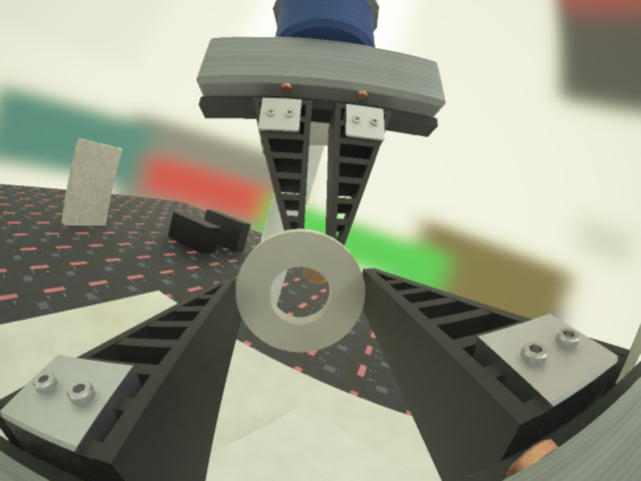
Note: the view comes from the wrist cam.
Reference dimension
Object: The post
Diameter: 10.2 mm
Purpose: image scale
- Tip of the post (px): (318, 269)
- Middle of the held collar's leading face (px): (300, 290)
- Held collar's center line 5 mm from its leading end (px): (300, 296)
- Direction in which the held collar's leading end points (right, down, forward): [-0.07, -0.17, 0.98]
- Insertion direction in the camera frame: [-0.09, 0.00, 1.00]
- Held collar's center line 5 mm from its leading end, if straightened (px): (300, 293)
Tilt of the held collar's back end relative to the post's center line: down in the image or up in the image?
Down
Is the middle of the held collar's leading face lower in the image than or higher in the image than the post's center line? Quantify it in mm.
6.5 mm lower
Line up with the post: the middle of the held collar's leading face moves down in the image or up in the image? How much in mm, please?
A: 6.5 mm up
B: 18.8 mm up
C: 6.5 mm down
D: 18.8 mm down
A
